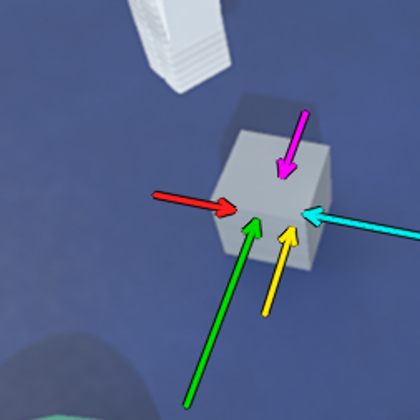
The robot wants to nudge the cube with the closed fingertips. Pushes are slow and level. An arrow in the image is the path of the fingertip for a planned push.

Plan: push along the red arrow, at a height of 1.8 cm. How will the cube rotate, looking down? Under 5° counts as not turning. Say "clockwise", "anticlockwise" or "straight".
anticlockwise

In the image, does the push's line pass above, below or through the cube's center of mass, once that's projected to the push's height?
Below it

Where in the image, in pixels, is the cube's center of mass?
[276, 201]

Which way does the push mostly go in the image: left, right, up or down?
right

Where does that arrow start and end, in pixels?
From [155, 194] to [233, 210]
